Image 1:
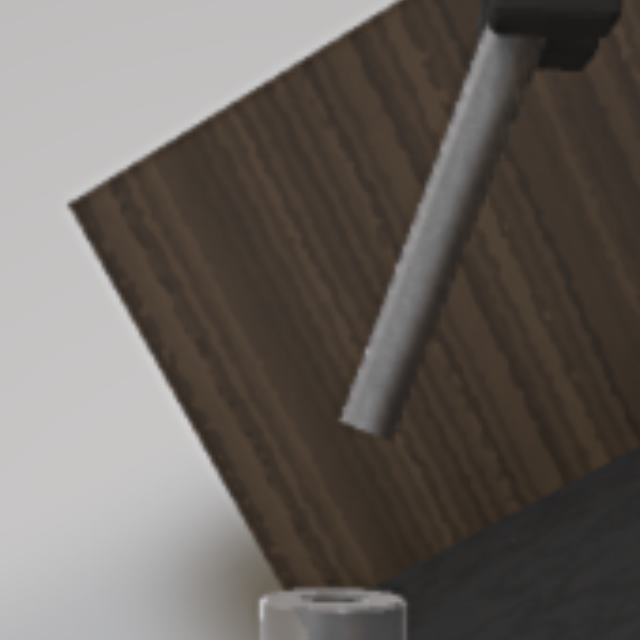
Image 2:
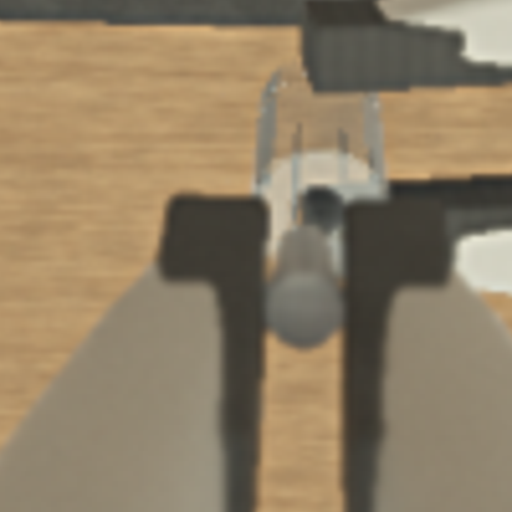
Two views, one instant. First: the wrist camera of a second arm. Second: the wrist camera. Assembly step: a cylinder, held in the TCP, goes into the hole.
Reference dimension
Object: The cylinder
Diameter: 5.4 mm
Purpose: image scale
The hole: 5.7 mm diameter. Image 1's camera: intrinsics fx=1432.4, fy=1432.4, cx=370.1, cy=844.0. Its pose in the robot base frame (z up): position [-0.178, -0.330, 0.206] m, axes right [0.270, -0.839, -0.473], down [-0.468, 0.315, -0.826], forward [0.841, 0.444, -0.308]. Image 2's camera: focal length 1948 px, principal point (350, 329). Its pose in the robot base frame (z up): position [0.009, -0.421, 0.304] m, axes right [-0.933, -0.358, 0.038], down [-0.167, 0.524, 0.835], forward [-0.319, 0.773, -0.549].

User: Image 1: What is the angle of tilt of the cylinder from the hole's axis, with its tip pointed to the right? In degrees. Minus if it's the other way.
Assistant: -20.4

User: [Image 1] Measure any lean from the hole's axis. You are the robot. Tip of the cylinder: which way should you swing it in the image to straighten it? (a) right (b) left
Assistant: a

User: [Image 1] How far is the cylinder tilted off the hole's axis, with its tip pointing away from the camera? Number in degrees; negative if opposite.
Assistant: 0.5

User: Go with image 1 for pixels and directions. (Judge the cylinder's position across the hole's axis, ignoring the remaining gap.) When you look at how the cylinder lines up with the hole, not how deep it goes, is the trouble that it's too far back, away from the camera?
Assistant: Yes
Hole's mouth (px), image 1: (333, 597)
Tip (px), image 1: (366, 430)
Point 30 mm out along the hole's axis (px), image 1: (336, 268)
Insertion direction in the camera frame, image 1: [-0.02, 0.95, 0.30]
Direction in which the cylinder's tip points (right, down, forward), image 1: [-0.36, 0.89, 0.28]
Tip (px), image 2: (304, 253)
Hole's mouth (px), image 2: (319, 214)
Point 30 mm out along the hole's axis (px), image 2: (317, 352)
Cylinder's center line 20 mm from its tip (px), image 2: (304, 272)
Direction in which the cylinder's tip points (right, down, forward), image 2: [-0.02, -0.12, 0.99]
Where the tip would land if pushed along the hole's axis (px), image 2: (305, 187)
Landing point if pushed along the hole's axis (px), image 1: (364, 596)

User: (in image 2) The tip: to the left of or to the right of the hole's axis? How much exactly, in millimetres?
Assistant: 1 mm left
